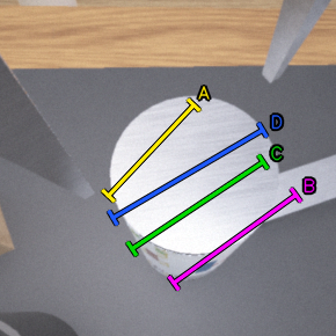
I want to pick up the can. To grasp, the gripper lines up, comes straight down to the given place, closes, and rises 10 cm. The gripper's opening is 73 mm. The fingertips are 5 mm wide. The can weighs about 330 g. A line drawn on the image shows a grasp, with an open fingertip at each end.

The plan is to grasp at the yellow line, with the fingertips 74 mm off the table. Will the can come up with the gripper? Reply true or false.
false
